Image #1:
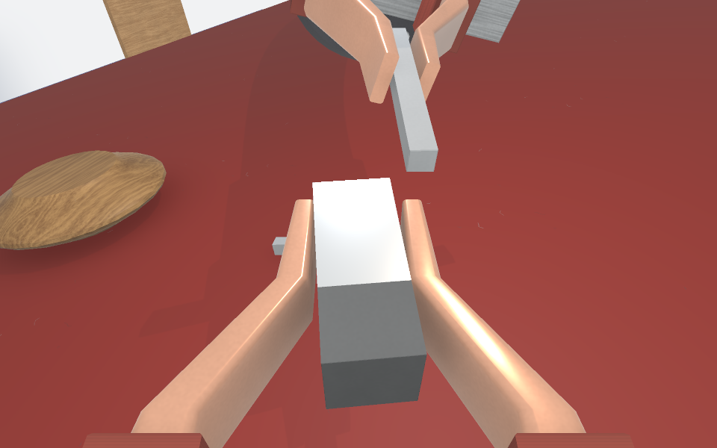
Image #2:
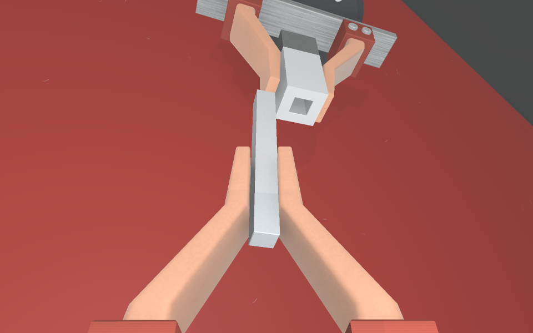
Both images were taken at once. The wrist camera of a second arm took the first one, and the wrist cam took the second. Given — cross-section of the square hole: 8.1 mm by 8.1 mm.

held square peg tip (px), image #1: (422, 161)
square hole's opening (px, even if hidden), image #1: (351, 207)
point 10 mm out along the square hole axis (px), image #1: (348, 181)
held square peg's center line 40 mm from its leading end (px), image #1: (402, 76)
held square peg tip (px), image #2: (264, 98)
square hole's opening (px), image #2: (300, 106)
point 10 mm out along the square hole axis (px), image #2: (303, 122)
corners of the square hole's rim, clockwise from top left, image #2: (295, 97), (313, 101), (306, 115), (288, 112)
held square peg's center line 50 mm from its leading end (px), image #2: (263, 198)
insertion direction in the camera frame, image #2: [-0.03, -0.74, 0.67]
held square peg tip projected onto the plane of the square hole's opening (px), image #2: (263, 85)
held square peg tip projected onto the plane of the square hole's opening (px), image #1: (428, 183)

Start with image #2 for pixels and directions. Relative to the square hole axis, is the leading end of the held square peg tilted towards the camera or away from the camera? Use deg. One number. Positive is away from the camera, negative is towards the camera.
2

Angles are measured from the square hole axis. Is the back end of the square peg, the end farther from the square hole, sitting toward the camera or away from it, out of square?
Toward the camera

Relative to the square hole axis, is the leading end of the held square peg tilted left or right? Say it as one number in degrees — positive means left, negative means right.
-1

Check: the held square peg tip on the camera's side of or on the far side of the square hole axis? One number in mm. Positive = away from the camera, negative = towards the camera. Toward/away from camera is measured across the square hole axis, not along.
-13

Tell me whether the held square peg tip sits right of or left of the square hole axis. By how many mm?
left, 15 mm

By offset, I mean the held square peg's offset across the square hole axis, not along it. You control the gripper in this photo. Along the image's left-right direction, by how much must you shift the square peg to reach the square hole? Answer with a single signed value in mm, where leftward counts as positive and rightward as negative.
-15 mm

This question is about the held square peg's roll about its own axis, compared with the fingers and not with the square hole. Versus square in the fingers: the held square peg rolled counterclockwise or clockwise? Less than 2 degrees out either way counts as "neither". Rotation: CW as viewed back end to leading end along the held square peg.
clockwise

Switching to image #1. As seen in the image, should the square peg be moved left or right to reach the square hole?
Left
